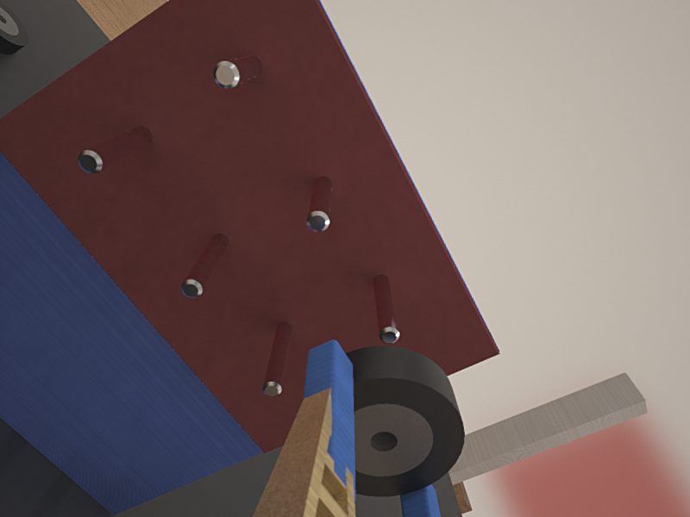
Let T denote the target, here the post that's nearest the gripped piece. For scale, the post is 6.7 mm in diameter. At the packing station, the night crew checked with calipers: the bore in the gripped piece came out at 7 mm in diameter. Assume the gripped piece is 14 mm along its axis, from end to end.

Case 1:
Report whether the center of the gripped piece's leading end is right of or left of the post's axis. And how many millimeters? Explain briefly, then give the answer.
Leading end at (380, 404), post at (389, 337)
Gap along the axis ≈ 27.9 mm
Pushed straight on, it lands at (374, 344)
Its miss has a component of 15.7 px left
Scale that way ≈ 3.01 px/mm
Offset = 15.7 / 3.01 = 5.2 mm
Answer: Left, 5.2 mm
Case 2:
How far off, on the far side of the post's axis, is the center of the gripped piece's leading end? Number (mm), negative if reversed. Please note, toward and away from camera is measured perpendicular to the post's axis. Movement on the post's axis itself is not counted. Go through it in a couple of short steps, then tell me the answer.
Leading end at (380, 404), post at (389, 337)
Gap along the axis ≈ 27.9 mm
Pushed straight on, it lands at (374, 344)
Its miss has a component of 5.9 px away from the camera
Scale that way ≈ 2.48 px/mm
Offset = 5.9 / 2.48 = 2.4 mm
Answer: 2.4
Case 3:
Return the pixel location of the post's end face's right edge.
(396, 336)
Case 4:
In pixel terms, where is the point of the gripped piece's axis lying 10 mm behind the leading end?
(382, 431)
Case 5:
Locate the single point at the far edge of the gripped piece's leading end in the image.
(387, 456)
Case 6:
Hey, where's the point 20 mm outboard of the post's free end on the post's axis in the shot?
(395, 376)
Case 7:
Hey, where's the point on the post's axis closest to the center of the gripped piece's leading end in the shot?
(398, 395)
